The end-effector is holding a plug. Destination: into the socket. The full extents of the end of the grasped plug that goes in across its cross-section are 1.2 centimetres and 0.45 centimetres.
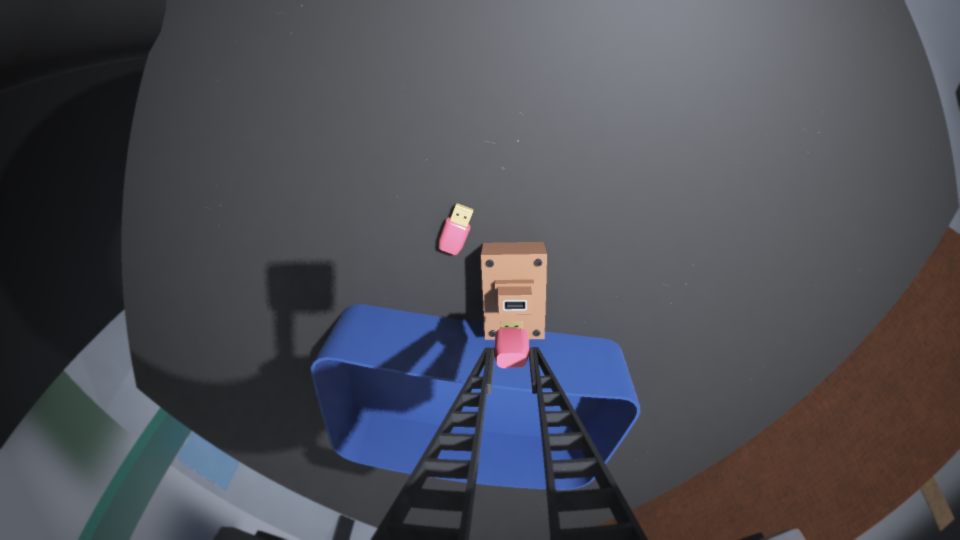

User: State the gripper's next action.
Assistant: Shift the plug 0.23 cm right and 0.15 cm away from the camera. Then push it straight in.
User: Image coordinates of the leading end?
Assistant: (511, 324)
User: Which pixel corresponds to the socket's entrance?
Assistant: (515, 305)
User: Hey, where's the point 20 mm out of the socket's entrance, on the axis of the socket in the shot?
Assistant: (515, 322)
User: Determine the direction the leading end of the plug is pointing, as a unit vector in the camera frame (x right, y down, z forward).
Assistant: [0.07, -0.38, 0.92]
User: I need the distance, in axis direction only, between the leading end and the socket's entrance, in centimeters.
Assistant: 2.51
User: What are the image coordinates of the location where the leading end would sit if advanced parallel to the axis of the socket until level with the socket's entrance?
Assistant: (511, 303)
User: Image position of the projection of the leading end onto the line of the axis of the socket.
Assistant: (515, 326)
